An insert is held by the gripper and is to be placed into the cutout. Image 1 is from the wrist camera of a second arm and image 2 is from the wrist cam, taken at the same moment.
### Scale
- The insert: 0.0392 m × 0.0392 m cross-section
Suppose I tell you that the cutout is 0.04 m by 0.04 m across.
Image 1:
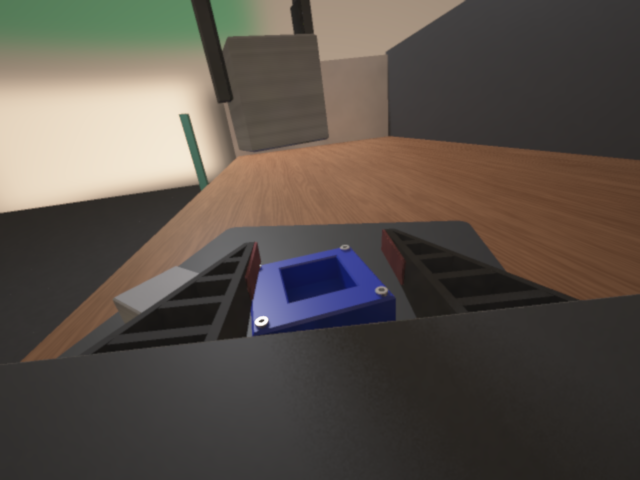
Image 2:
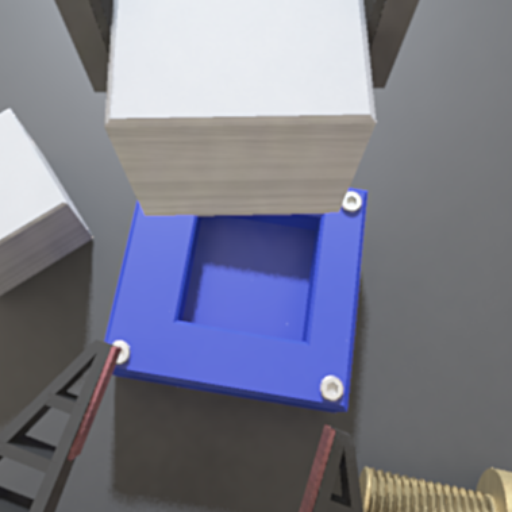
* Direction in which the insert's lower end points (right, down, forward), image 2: [-0.01, 0.40, 0.92]
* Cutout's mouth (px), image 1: [315, 275]
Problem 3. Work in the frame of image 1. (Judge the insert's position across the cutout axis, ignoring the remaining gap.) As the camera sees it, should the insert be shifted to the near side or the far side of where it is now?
the near side
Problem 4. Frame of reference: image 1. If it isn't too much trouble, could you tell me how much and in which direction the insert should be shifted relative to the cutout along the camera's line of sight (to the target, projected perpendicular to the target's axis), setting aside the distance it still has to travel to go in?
11 mm toward the camera
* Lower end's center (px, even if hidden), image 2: [240, 128]
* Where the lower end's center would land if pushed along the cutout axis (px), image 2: [237, 225]
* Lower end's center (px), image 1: [281, 145]
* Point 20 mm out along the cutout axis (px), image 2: [253, 251]
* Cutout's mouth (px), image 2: [251, 266]
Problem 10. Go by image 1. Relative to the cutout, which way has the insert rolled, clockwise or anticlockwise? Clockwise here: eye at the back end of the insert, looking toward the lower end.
Anticlockwise
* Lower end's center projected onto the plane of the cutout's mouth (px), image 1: [301, 269]
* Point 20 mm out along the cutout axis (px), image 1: [311, 247]
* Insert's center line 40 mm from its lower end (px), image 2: [238, 23]
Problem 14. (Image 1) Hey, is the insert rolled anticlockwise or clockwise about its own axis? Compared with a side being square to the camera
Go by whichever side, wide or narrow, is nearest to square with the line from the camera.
Anticlockwise
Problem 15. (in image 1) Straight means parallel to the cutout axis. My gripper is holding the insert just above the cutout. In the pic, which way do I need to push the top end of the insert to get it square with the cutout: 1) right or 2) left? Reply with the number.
1
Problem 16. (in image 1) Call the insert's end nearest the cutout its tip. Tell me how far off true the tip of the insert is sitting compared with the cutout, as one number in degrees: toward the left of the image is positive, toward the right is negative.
-2°
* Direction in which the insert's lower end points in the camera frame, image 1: [0.14, 0.91, 0.39]
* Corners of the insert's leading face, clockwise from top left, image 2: [156, 55], [321, 52], [333, 209], [150, 213]
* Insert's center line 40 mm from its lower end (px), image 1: [264, 58]
